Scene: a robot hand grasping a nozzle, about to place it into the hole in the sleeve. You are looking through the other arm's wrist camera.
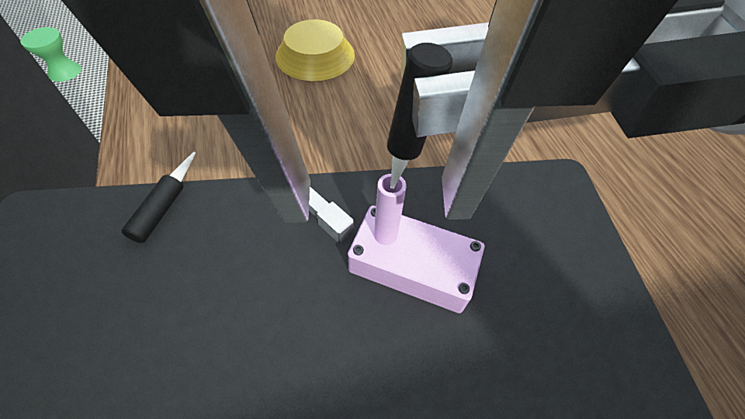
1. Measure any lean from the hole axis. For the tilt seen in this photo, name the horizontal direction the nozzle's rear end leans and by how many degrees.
Right, 5.7°
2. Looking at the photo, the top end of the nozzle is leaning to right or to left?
right
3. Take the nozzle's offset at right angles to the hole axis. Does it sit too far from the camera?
No.
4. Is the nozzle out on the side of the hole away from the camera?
No
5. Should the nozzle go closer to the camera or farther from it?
Farther
